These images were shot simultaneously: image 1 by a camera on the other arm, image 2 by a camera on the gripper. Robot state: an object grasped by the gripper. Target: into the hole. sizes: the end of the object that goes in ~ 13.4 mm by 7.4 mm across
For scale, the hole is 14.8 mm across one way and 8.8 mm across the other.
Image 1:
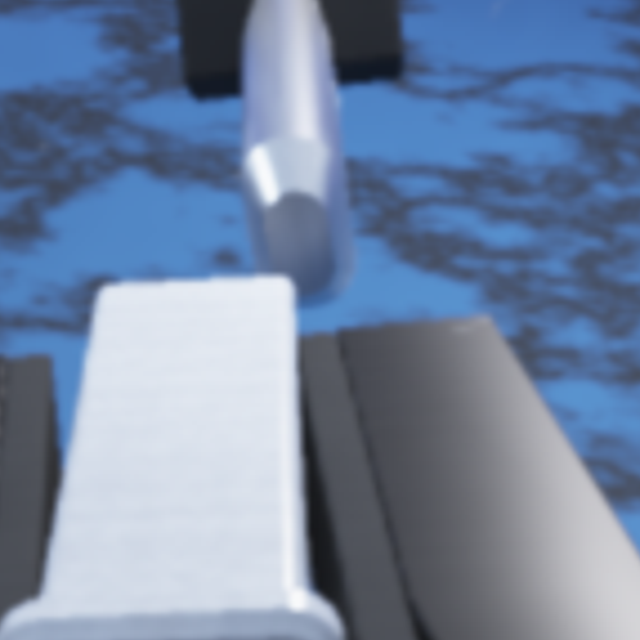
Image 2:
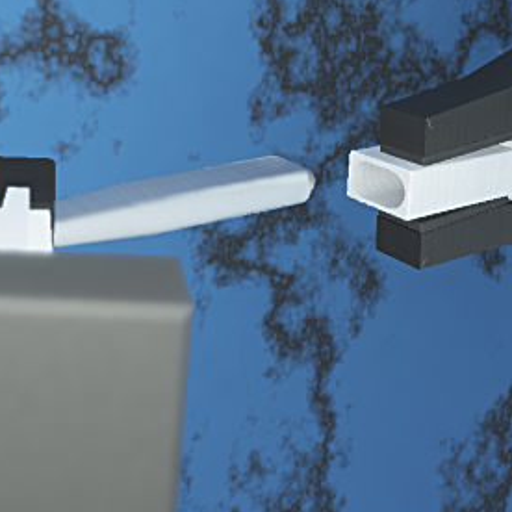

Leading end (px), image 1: x=299, y=244
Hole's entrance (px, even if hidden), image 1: x=204, y=413
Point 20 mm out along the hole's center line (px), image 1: x=211, y=283
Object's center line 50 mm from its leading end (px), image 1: x=289, y=46
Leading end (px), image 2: x=300, y=175
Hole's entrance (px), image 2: x=377, y=184
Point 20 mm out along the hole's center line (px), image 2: x=310, y=199
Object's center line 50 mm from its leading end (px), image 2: x=94, y=216
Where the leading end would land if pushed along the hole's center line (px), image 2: x=382, y=159
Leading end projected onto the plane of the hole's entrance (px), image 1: x=306, y=396
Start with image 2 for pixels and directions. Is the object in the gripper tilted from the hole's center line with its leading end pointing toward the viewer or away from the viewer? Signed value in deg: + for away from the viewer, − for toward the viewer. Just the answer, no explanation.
0.0
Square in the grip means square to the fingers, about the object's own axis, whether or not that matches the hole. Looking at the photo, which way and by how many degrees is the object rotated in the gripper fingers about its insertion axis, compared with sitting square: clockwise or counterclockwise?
clockwise, 2.8°
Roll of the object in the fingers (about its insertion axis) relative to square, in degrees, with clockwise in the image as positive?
2.8°
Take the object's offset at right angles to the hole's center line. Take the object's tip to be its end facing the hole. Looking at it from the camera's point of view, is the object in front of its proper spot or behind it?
front
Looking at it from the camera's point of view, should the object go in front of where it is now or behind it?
behind
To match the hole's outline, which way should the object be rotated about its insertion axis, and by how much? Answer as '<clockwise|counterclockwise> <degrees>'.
counterclockwise 6.0
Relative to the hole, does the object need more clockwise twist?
No.
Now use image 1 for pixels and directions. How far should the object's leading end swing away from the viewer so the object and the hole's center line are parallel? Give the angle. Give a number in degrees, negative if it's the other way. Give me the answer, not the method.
0.0
